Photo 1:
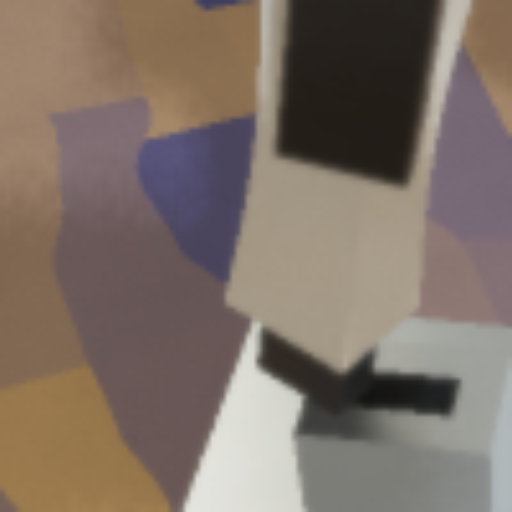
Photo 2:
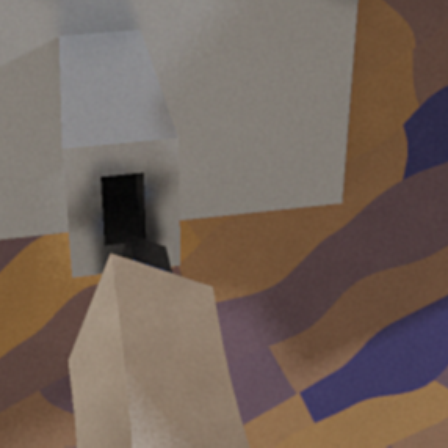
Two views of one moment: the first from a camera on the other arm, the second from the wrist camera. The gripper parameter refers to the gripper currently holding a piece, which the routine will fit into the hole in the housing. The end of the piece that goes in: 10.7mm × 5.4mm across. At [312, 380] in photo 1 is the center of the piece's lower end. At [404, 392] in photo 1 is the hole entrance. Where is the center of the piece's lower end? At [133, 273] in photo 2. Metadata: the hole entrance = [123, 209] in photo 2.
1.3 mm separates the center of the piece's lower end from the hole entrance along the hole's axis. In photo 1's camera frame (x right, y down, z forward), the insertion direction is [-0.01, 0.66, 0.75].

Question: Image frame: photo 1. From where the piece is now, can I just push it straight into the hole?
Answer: Not yet. Swing the piece's back end 11° to the left, pivoting on its leading end. Turn it 24° anticlockwise, as seen from its back end. Move the piece 9.4 mm to the right and 1.9 mm nearer to the camera. Then slide it straight in.
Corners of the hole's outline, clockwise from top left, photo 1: [358, 368], [461, 378], [452, 417], [347, 406]
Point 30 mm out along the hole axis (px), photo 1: [385, 157]
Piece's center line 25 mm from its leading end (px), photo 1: [339, 190]
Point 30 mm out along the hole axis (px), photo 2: [160, 426]
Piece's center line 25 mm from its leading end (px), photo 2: [154, 419]
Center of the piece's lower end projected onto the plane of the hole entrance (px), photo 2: [132, 266]
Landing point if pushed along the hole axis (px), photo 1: [313, 389]
